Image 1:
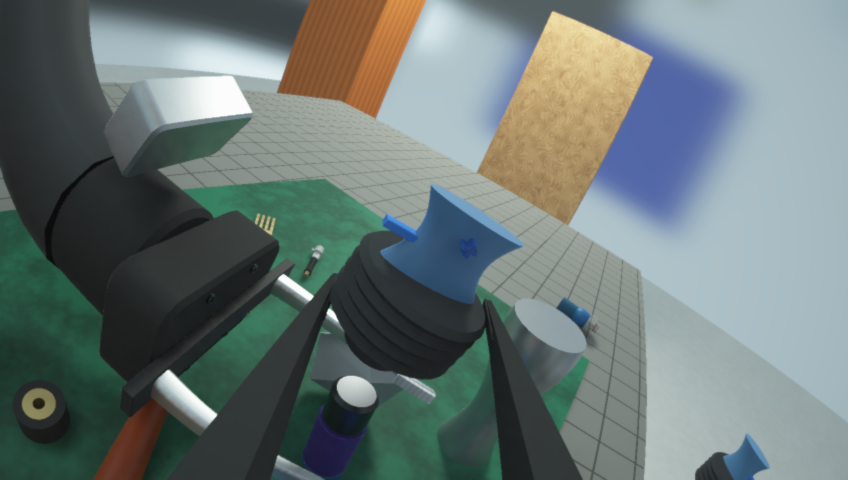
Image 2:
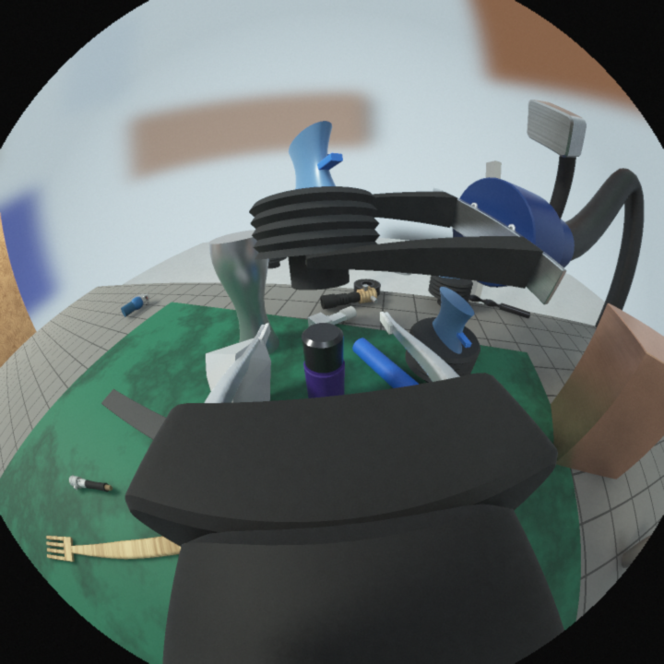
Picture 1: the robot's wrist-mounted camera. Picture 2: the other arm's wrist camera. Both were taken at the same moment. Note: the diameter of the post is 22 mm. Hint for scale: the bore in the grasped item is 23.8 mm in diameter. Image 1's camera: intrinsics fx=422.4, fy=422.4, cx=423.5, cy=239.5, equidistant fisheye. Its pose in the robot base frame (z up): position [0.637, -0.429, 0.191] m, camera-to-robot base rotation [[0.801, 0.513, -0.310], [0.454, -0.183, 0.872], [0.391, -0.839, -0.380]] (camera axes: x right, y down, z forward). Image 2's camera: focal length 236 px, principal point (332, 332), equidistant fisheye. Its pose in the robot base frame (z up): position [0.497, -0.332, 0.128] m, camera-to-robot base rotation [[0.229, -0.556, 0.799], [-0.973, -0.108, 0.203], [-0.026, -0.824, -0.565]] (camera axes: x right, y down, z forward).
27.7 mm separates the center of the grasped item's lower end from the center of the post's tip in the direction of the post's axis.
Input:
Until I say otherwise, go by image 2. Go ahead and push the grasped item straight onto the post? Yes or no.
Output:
No. Tilt the grasped item's tail end 2° right and 12° closer to the camera, pivoting on its leading end. Shift the grasped item 2 mm farther from the camera. Then push it straight on.
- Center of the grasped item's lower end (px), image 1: (373, 345)
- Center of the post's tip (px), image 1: (356, 391)
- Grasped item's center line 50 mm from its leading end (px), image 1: (449, 253)
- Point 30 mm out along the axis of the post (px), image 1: (379, 342)
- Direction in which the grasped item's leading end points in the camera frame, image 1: [-0.58, 0.74, 0.34]
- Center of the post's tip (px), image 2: (322, 331)
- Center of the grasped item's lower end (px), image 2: (320, 283)
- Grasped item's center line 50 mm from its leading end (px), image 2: (310, 174)
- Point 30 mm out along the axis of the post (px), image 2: (319, 277)
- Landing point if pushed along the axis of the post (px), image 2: (323, 333)
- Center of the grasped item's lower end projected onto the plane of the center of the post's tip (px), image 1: (352, 389)
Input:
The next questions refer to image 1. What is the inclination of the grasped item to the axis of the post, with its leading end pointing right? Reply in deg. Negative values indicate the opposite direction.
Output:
-12
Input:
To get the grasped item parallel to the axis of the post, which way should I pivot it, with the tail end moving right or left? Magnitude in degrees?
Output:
Left, 12°
